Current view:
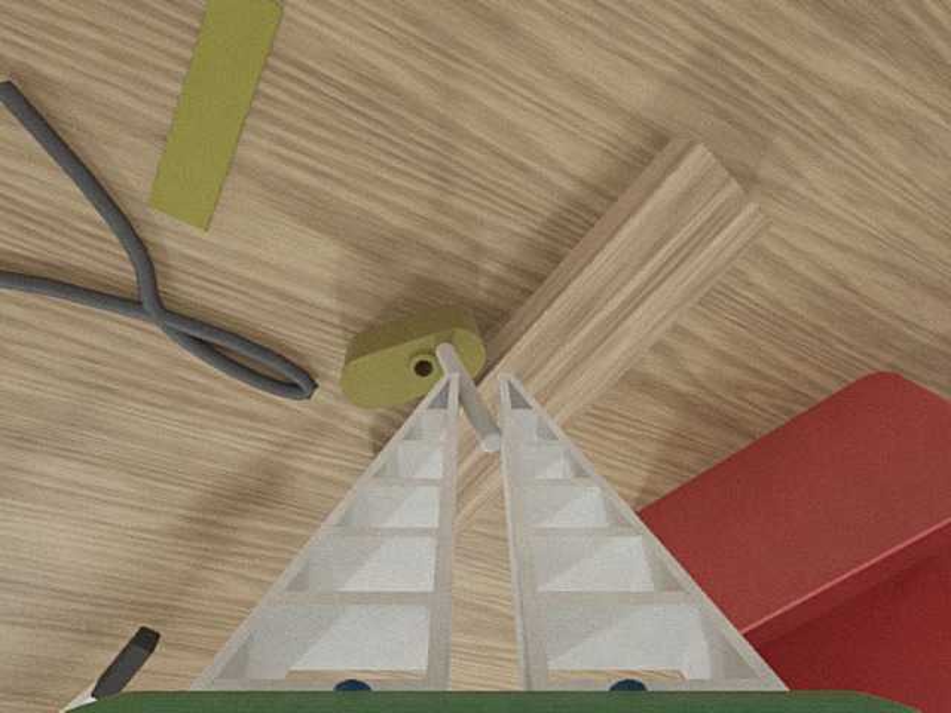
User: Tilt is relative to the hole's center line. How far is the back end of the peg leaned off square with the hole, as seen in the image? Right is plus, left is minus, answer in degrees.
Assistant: 8°
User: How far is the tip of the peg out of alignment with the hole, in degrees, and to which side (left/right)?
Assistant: 8 degrees, left
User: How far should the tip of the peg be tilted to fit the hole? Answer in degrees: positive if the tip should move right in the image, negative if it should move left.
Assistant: +8°
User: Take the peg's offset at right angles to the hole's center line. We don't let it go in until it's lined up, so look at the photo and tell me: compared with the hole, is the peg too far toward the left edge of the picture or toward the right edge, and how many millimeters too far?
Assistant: Toward the right edge, 9 mm
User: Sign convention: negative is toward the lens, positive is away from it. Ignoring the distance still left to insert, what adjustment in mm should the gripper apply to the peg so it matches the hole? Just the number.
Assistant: 7
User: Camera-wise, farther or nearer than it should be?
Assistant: Nearer
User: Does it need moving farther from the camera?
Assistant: Yes.
